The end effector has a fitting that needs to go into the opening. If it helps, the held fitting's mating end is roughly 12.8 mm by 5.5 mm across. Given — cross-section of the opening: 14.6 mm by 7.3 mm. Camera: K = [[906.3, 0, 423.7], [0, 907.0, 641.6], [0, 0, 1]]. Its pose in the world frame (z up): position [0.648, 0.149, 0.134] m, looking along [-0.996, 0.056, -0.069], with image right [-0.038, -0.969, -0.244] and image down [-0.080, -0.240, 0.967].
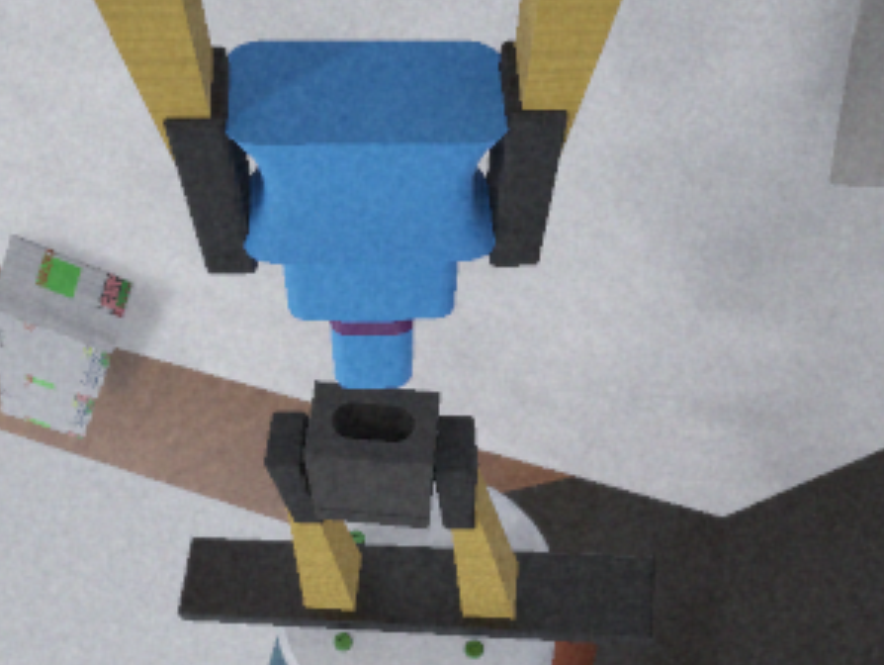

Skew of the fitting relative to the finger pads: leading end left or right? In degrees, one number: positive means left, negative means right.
1

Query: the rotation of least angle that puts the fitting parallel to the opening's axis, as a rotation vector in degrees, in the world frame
[0, -6, -1]

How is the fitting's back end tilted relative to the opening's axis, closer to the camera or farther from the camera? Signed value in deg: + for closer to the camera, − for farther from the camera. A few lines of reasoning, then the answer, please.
Leading end at (373, 375)
30 mm back along its center line: (369, 224)
If it were straight, that would be at (366, 241)
The difference has a component of 17.7 px farther from the camera
At about 6.08 px/mm, that's 17.7 / 6.08 = 2.9 mm
Its back end leans asin(2.9 / 30) = 6° that way, so its leading end points closer to the camera
Answer: -6

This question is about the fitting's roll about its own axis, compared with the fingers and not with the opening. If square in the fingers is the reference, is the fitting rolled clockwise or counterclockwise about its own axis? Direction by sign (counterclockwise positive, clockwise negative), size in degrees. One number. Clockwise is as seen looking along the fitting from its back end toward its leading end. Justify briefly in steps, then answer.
Across its leading end, its midline runs from (336, 376) to (410, 374)
Square in the fingers, that would run from (336, 376) to (410, 374)
So it's rolled about 0°
Answer: 0

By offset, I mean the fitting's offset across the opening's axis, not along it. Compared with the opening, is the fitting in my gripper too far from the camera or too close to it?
It's too far from the camera.

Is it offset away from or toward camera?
Away

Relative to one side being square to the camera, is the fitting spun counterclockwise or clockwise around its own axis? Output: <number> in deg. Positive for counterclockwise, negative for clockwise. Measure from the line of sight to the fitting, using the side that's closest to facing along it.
1

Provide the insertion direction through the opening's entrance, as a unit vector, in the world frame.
[-0.97, 0.00, 0.24]

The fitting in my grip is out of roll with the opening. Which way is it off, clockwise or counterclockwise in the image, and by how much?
Counterclockwise, by 8°.

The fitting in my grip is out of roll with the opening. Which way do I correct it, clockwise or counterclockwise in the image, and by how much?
Clockwise, by 8°.

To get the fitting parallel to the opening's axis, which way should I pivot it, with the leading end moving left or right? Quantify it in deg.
Right, 1°

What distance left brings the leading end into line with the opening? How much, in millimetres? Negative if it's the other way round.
0.5

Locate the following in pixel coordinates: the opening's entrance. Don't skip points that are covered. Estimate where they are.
(372, 422)

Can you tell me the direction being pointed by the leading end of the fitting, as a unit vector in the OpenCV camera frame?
[-0.03, 0.40, 0.91]

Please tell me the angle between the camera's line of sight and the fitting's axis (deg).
40°

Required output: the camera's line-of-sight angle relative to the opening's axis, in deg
32°

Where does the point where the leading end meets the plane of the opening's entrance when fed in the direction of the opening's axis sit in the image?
(375, 416)
